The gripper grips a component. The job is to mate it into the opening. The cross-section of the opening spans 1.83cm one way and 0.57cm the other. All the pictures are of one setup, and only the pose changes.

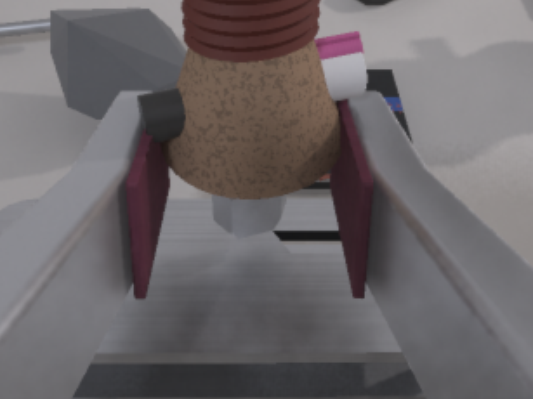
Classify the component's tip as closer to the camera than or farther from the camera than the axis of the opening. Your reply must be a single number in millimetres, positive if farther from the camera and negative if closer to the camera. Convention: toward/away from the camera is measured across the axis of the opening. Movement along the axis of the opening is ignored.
-2
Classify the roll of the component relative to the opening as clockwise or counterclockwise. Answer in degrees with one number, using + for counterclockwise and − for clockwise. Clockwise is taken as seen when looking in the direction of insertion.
18
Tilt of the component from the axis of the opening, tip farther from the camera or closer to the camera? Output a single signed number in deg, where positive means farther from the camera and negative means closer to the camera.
-1
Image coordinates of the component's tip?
(253, 229)
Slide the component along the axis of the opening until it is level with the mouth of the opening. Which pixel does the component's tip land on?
(253, 246)
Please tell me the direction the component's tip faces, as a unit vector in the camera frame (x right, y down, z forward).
[0.00, 0.79, 0.61]

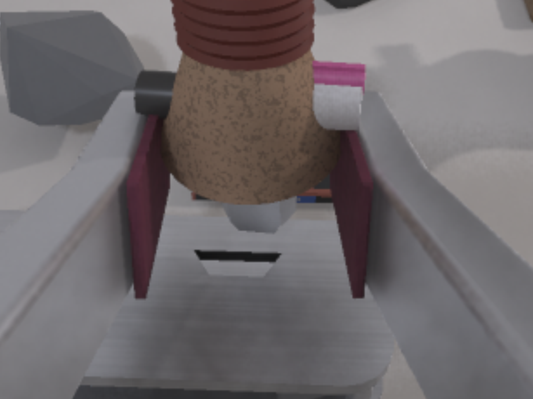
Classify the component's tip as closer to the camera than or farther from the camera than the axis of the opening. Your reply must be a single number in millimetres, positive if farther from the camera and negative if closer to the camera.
4
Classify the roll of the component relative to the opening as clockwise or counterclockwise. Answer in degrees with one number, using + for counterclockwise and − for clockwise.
-6
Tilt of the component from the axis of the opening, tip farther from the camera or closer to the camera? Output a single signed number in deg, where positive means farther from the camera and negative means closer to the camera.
0
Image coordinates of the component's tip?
(257, 226)
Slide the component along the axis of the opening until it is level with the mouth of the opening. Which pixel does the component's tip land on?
(257, 248)
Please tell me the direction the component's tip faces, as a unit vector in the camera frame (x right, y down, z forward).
[0.04, 0.76, 0.65]

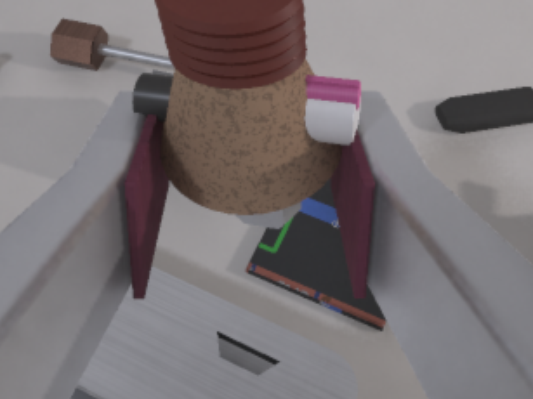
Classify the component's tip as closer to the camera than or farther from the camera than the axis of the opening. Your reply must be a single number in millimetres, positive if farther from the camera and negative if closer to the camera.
4
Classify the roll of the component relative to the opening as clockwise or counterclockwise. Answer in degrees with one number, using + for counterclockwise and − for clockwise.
11
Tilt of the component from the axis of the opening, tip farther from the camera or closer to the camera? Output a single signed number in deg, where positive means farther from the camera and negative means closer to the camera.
1
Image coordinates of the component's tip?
(263, 220)
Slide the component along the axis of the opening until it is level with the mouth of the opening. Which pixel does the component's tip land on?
(251, 341)
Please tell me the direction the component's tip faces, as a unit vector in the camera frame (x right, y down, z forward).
[0.09, 0.70, 0.71]

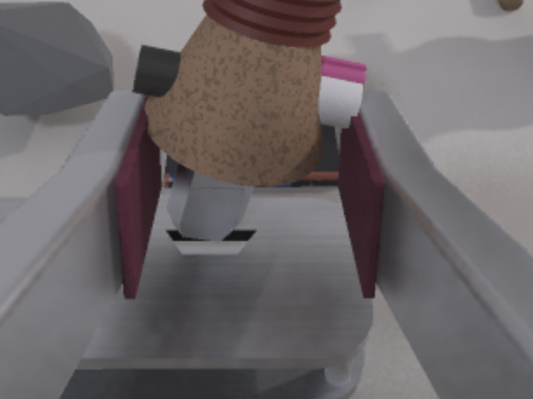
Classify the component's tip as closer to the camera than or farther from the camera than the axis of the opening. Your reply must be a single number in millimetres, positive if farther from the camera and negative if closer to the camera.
0
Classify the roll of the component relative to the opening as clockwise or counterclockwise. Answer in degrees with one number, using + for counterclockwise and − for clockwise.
3
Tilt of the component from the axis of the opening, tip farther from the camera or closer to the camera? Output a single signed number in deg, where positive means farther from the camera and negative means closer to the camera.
-7
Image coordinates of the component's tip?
(201, 234)
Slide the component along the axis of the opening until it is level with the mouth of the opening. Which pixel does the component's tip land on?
(201, 243)
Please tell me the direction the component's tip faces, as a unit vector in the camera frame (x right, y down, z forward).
[-0.27, 0.83, 0.48]

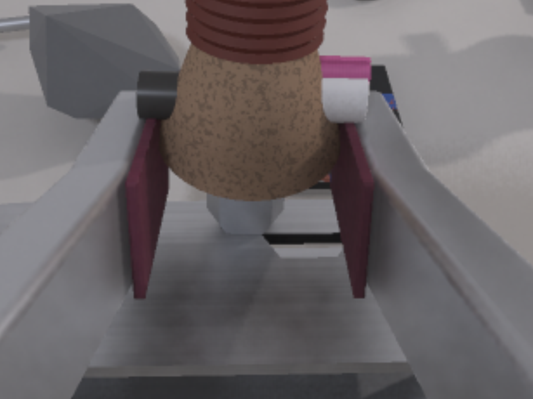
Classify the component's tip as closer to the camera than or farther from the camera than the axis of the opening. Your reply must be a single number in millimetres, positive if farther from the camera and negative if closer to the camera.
3
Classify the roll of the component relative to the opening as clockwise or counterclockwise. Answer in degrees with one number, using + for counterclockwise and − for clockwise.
-1
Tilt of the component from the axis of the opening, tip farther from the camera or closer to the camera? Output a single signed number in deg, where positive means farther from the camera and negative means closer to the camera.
0
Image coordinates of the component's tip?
(244, 228)
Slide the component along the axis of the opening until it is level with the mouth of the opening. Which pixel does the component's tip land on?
(244, 229)
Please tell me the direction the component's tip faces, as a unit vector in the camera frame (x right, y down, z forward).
[-0.05, 0.78, 0.62]

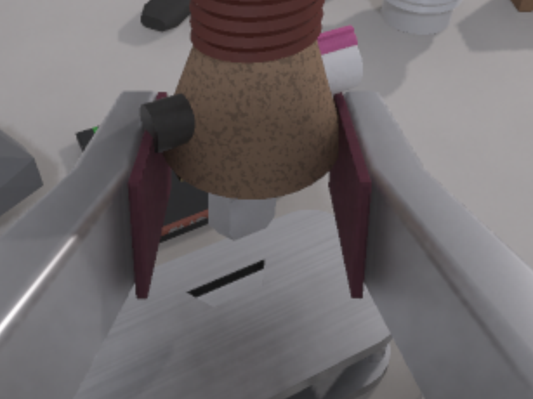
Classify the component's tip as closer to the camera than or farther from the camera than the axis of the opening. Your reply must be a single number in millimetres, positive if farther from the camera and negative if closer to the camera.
3
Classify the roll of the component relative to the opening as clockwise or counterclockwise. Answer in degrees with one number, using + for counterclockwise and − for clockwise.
1
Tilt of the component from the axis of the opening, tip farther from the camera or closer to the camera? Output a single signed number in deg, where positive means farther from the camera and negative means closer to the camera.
-1
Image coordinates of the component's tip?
(247, 229)
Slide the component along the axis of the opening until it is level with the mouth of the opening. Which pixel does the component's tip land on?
(247, 271)
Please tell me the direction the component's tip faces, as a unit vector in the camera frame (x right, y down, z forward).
[-0.04, 0.79, 0.61]
